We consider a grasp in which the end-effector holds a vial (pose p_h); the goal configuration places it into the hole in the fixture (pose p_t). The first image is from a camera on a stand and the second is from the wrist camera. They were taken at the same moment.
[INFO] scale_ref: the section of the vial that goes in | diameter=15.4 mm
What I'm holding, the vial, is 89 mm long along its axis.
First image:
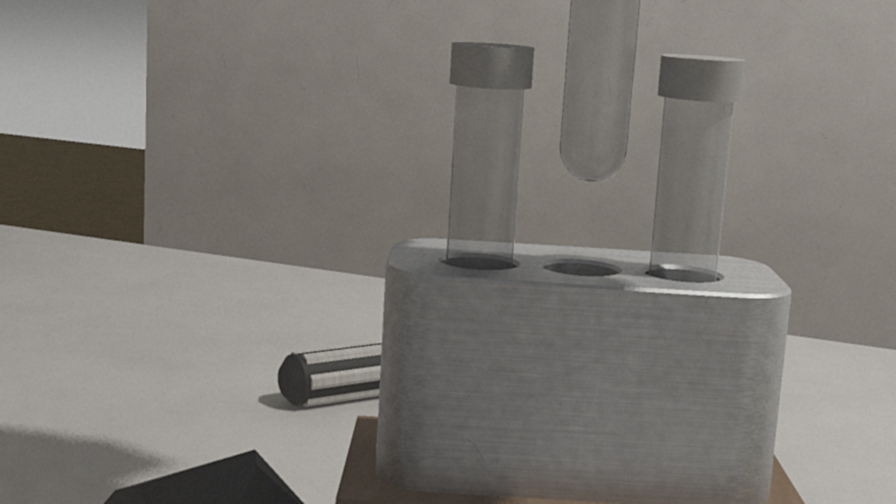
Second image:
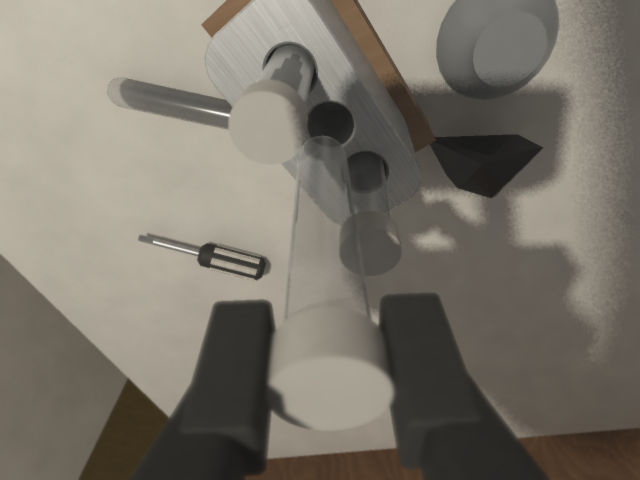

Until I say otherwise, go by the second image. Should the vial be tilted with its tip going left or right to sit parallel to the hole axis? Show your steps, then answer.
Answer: Tip at (322, 151)
50 mm back along its center line: (324, 240)
If it were straight, that would be at (310, 247)
The difference has a component of 13.3 px right
At about 4.4 px/mm, that's 13.3 / 4.4 = 3.0 mm
Its tail end leans asin(3.0 / 50) = 3° that way, so its tip points left
So: Right

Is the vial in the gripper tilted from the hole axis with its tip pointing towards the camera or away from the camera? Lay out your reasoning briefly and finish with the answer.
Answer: If it were straight, the vial would be seen about 26° from end-on
It's seen about 23° from end-on
Its tail end leans 26 - 23 = 3° towards the camera, so its tip points away from the camera
So: Away

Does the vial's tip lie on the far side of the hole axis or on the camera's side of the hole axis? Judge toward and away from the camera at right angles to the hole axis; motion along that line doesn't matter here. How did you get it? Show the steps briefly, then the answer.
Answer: The second image: tip at (322, 151), hole at (330, 126)
The first image: tip at (590, 181), hole at (581, 267)
Let g be the gap along the axis, d the offset away from the second image's camera, and s the offset to the right in the second image
s ≈ -2.0 mm
In the second image it looks 8.1 mm out along the axis: 0.38 g + 0.92 d + 0.02 s = 8.1
In the first image it looks 19.8 mm out along the axis: 0.98 g + 0.12 d - 0.16 s = 19.8
Solving: g = 19.8 mm, d = 0.7 mm
So: Far side
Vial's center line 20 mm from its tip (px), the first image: (597, 94)
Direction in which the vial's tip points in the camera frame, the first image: [-0.05, 0.96, 0.27]
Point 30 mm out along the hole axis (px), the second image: (326, 164)
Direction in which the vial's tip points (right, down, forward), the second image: [-0.02, -0.58, 0.81]
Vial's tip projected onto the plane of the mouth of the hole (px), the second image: (324, 127)
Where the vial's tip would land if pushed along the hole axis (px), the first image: (584, 265)

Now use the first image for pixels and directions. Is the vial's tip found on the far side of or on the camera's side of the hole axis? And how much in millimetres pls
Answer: 2.0 mm to the far side

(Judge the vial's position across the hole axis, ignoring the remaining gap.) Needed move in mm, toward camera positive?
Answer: 2.0 mm

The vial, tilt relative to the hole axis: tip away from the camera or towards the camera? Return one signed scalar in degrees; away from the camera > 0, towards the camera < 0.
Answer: 4

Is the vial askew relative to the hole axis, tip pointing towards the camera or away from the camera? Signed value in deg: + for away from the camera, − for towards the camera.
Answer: 4
